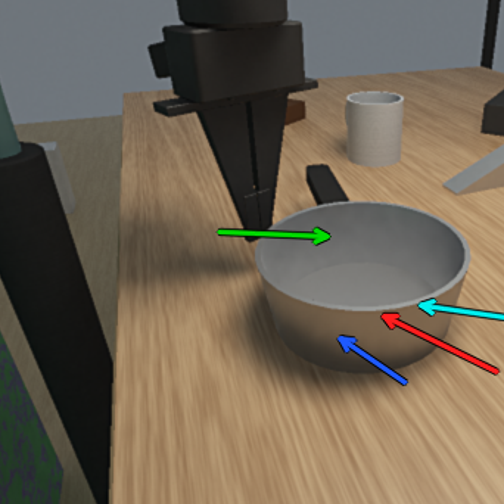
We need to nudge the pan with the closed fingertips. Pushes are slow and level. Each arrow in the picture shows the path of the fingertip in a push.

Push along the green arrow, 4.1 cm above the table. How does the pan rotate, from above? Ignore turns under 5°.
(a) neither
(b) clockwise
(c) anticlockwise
b
